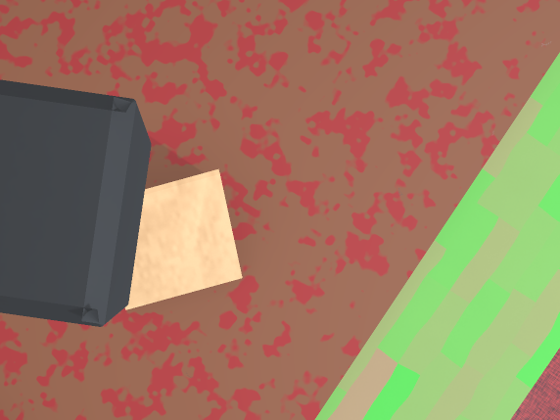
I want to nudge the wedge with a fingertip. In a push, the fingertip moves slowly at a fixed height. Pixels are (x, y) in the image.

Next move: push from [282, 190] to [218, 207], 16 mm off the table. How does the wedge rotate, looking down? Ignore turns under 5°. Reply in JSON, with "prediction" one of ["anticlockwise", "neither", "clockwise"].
{"prediction": "neither"}
